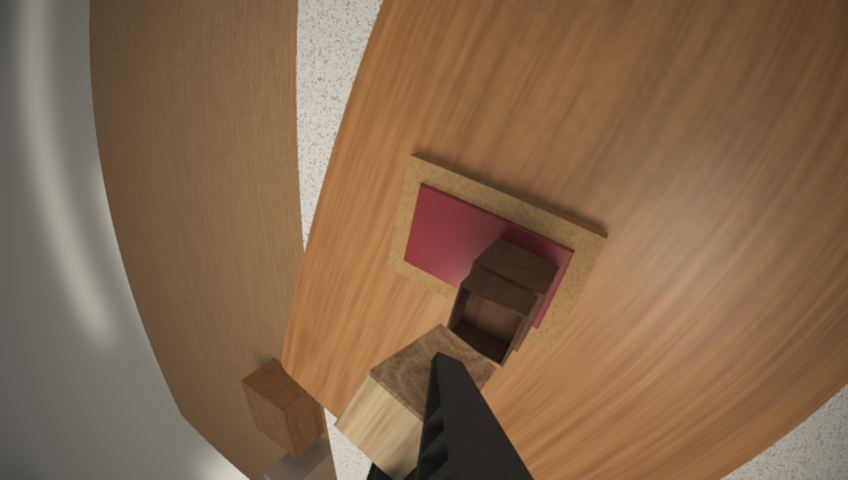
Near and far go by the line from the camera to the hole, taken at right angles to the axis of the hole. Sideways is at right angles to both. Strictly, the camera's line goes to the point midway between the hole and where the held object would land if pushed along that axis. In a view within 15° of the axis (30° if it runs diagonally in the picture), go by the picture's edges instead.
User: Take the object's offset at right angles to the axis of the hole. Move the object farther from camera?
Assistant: No
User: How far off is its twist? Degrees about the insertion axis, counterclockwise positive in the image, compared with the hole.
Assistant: -11
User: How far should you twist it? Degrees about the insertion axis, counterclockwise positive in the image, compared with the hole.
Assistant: +11
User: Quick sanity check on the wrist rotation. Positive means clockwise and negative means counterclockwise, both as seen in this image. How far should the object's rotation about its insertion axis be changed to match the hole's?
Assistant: -11°
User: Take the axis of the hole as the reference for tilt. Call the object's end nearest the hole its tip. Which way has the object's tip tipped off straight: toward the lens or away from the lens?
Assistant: Away from the lens, by 16°.
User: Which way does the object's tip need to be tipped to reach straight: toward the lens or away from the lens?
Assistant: Toward the lens, by 16°.
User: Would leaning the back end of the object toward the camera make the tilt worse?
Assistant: Yes
